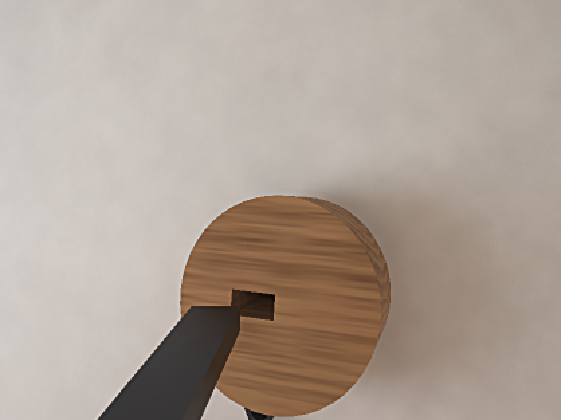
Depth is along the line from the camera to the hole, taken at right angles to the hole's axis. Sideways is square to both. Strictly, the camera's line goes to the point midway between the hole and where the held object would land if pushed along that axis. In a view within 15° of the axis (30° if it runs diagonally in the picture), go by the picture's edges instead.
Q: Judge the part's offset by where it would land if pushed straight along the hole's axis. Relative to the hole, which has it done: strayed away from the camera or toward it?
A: away
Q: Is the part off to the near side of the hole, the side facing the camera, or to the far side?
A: far
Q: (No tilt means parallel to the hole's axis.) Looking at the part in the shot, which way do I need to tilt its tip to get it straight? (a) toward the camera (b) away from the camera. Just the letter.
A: a
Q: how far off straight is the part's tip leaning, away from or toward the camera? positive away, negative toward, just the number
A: +10°
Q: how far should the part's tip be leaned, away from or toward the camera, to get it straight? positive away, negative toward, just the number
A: -10°
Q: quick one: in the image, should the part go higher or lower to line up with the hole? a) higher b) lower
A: b
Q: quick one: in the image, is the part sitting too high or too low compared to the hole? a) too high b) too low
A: a
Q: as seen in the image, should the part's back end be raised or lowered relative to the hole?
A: it should be raised.
